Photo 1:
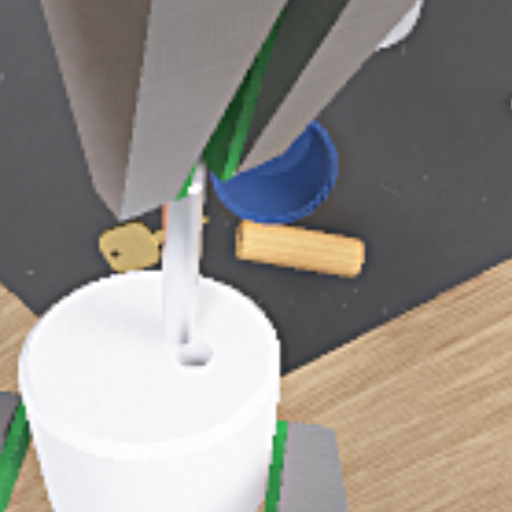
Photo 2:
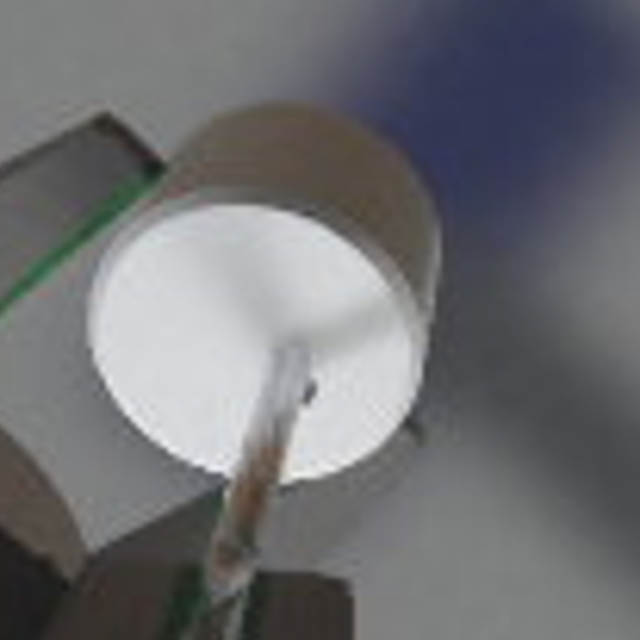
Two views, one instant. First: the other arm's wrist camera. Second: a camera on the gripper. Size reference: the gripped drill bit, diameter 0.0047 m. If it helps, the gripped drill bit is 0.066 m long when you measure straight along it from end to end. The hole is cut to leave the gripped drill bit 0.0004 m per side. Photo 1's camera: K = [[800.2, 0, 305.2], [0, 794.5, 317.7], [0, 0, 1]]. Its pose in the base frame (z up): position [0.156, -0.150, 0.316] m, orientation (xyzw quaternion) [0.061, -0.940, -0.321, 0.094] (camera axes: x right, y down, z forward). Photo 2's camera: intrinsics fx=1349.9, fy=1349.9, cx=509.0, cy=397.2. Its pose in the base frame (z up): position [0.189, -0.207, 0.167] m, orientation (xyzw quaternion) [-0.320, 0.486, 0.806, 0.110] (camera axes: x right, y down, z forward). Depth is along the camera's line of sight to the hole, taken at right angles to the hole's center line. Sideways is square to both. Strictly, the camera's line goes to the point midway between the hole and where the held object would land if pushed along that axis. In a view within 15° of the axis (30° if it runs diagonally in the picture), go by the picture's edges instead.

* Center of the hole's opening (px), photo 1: (193, 354)
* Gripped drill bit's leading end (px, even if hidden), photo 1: (178, 335)
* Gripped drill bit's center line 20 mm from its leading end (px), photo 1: (182, 236)
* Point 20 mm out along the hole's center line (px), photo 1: (190, 244)
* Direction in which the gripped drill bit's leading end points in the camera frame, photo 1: [-0.15, 0.64, 0.76]
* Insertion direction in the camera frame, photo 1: [-0.07, 0.72, 0.70]
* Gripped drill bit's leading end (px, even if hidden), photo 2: (290, 361)
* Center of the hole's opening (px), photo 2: (291, 388)
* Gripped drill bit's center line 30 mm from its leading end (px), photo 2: (232, 559)
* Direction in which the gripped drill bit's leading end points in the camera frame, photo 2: [0.05, -0.62, 0.78]
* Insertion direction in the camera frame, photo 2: [0.03, -0.52, 0.85]
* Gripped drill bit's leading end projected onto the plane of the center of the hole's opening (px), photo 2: (291, 358)
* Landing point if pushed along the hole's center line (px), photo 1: (178, 338)

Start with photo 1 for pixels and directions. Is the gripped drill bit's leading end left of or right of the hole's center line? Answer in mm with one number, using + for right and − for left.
-2.1

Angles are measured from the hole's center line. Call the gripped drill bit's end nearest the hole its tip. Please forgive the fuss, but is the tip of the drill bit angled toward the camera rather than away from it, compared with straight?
No

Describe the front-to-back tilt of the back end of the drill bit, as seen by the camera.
Leaning toward the camera

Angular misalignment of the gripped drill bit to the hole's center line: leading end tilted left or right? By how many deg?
Left, 3°

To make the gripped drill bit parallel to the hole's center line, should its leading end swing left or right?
Right

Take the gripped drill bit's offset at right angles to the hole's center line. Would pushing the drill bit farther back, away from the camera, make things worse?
Yes

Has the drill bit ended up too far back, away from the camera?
Yes
